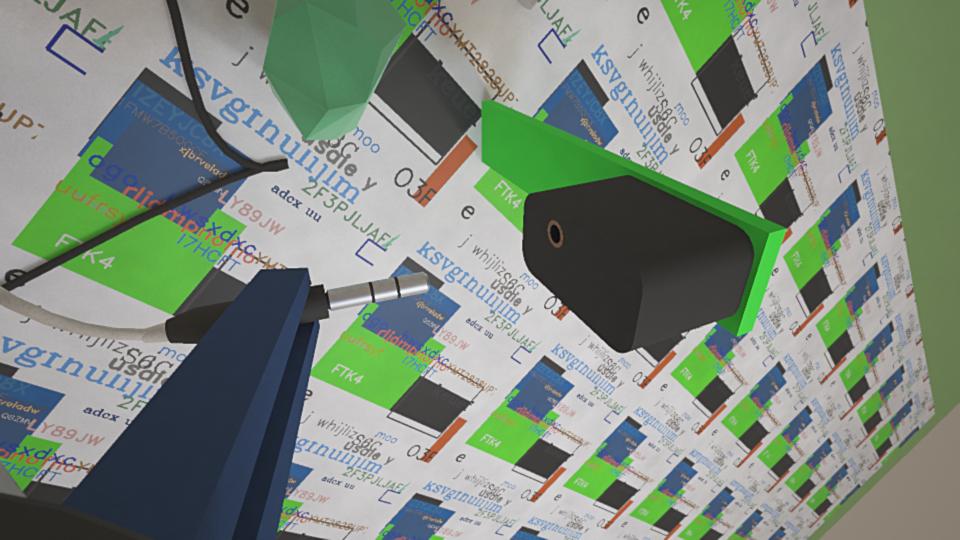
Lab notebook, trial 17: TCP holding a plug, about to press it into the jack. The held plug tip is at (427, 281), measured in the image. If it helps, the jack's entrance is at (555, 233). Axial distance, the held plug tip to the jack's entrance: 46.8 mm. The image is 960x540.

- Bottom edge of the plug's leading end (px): (429, 288)
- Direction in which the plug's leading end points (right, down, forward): [0.95, -0.18, 0.27]
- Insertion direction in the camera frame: [0.91, -0.22, 0.36]
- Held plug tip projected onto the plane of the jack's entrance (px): (559, 249)
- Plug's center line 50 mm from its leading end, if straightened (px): (251, 324)
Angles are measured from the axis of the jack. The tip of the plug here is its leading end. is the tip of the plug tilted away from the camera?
no
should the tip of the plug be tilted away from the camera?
yes
